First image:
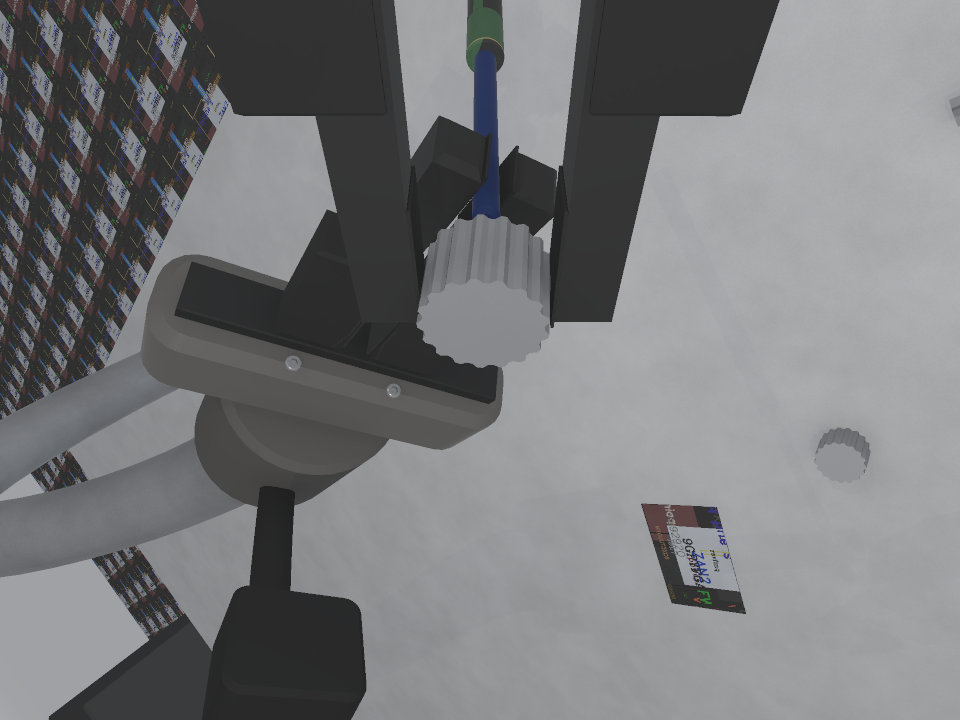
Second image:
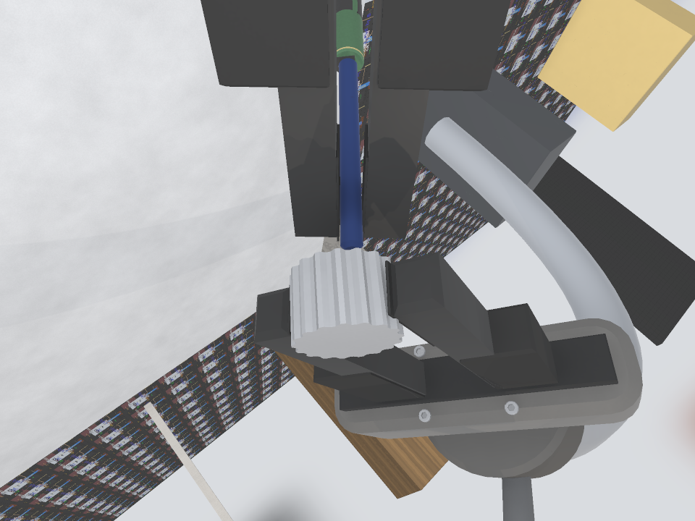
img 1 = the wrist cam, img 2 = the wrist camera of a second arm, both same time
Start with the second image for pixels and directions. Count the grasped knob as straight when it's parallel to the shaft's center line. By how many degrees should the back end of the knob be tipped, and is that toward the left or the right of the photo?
4°, toward the left.
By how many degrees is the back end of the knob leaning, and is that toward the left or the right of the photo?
4°, toward the right.
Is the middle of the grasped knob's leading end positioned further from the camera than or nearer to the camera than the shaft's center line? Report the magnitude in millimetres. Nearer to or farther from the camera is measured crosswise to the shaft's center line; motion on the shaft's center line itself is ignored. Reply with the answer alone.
3.6 mm nearer
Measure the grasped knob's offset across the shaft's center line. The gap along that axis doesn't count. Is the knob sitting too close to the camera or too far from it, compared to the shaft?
Too close
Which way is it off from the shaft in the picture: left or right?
Left
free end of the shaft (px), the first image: (486, 220)
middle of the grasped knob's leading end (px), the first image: (488, 263)
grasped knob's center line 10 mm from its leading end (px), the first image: (485, 298)
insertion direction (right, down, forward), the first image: [0.00, -0.79, 0.61]
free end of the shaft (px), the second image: (351, 249)
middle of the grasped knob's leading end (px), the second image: (342, 273)
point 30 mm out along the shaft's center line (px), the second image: (354, 367)
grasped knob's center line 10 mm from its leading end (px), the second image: (345, 312)
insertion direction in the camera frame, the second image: [-0.02, -0.90, 0.44]
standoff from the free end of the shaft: 8.2 mm
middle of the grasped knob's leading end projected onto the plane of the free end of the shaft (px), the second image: (342, 243)
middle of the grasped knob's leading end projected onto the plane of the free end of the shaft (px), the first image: (488, 236)
